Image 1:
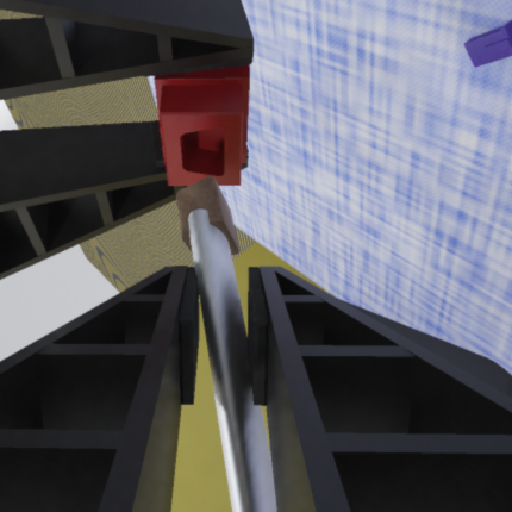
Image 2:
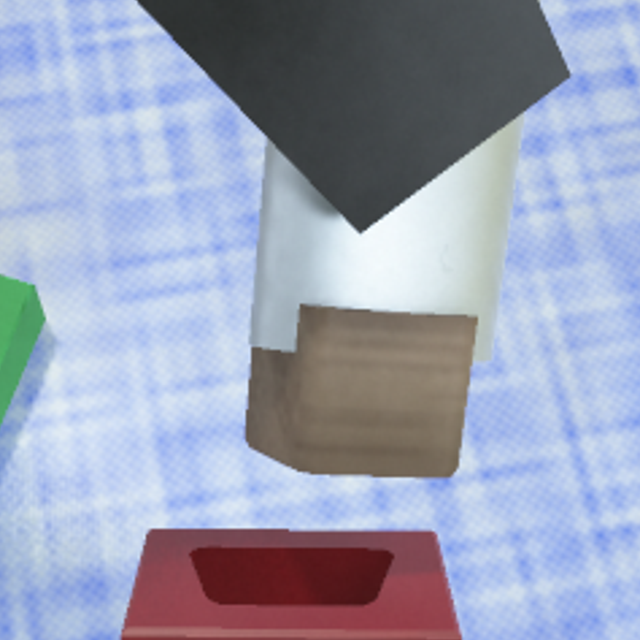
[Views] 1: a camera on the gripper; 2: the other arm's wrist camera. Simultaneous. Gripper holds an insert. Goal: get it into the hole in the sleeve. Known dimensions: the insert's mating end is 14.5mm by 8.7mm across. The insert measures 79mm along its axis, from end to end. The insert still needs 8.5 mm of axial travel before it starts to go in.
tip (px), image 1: [202, 199]
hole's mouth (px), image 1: [202, 153]
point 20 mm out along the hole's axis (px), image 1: [200, 232]
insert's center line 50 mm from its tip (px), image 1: [249, 464]
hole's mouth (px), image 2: [291, 575]
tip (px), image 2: [360, 462]
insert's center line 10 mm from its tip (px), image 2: [376, 311]
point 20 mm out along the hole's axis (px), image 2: [293, 291]
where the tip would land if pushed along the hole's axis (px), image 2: [356, 576]
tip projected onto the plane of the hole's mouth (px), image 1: [203, 167]

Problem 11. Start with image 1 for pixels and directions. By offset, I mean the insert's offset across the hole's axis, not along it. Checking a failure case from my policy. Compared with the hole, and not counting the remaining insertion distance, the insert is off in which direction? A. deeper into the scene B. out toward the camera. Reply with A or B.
A

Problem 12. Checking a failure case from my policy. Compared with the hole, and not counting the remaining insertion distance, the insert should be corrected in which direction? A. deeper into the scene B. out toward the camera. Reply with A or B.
B

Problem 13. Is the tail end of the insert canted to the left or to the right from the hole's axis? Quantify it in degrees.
right, 10°

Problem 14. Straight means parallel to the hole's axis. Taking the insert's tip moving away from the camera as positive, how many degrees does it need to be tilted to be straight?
5°

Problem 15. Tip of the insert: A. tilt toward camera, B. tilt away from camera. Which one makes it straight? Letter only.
B

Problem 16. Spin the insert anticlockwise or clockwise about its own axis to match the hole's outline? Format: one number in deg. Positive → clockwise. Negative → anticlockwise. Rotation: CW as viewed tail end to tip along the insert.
15

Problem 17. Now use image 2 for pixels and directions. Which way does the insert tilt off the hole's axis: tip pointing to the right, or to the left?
left

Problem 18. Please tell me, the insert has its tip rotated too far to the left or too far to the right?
Too far to the left.
